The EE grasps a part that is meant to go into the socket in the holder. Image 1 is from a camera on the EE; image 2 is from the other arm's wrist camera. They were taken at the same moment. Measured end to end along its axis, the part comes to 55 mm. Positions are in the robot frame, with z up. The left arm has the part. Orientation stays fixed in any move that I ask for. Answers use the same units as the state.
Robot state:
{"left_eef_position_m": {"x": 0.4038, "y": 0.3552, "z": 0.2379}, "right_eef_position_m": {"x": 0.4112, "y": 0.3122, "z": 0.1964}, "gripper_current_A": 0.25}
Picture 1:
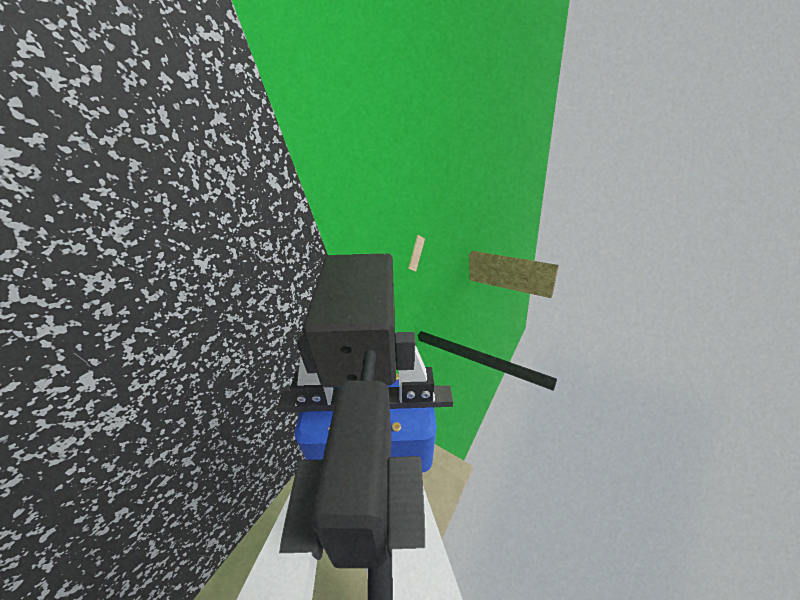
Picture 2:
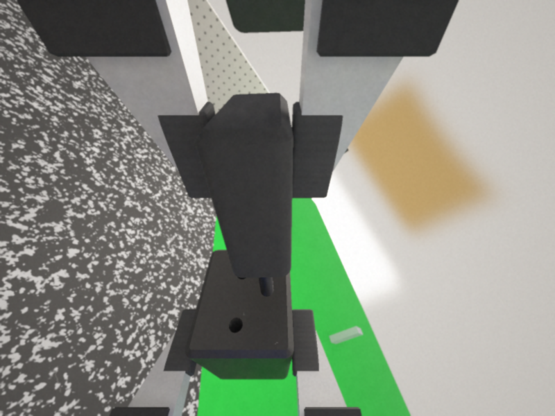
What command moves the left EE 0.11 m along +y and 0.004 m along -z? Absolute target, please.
{"x": 0.4038, "y": 0.4652, "z": 0.2339}
